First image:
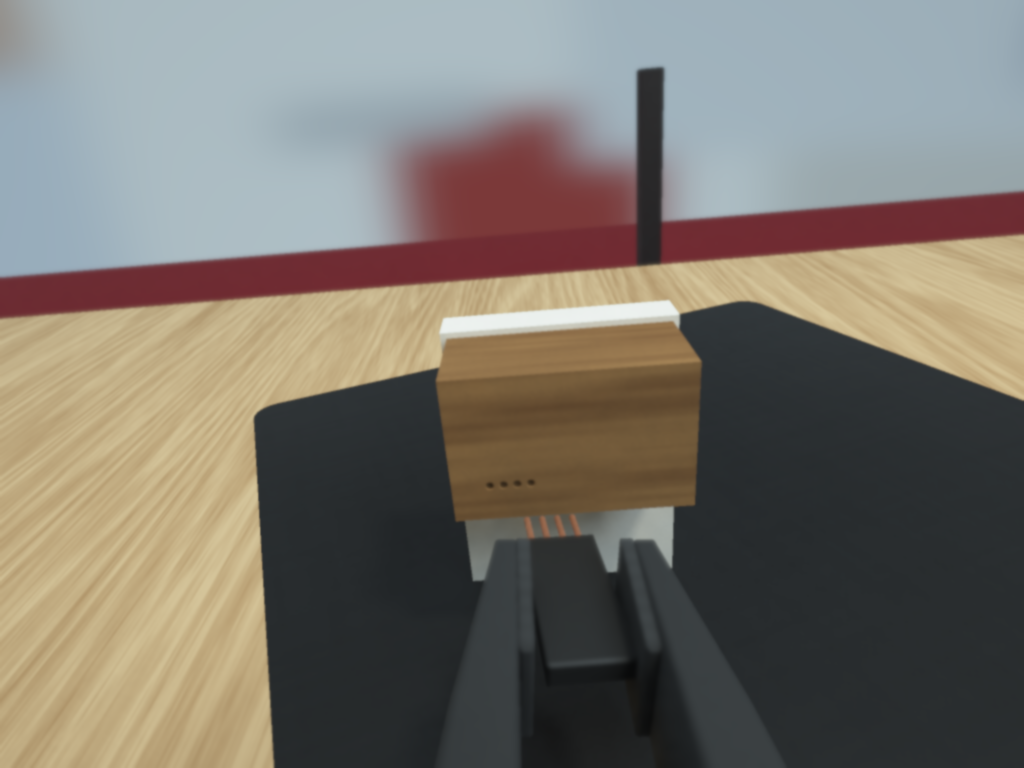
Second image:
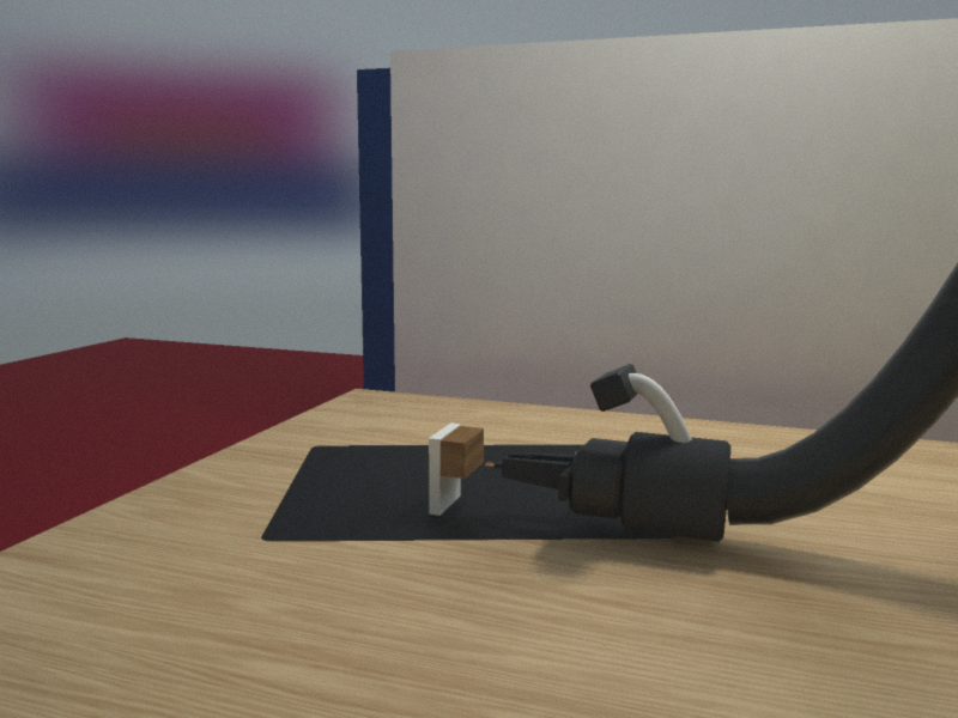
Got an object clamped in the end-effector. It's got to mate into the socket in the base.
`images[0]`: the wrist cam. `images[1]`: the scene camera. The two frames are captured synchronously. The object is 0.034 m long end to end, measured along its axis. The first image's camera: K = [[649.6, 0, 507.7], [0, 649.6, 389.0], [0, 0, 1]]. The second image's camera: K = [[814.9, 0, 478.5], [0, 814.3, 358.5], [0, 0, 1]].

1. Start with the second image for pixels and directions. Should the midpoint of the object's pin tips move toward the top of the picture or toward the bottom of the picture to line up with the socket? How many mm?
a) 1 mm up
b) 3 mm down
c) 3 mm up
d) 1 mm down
b

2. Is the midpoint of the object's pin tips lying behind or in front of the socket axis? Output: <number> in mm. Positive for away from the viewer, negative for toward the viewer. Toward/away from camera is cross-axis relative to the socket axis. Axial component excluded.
+6

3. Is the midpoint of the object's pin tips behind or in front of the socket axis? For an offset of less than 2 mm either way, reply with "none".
behind

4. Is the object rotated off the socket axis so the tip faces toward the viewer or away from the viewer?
toward

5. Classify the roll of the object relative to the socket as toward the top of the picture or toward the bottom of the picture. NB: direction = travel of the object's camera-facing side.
up

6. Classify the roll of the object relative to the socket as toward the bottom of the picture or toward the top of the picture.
up

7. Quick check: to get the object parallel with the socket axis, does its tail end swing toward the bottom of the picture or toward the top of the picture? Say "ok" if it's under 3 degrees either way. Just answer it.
down

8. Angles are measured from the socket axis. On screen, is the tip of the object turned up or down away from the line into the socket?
down
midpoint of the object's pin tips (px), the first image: [549, 518]
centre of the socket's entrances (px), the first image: [510, 484]
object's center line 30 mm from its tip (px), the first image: [587, 650]
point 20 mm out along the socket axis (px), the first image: [510, 556]
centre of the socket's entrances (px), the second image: [469, 465]
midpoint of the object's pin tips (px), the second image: [486, 464]
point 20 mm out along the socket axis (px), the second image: [493, 468]
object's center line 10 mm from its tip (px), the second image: [498, 464]
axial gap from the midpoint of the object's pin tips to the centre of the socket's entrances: 12 mm
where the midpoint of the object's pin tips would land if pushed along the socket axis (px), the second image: [472, 462]
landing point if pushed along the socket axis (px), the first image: [545, 480]
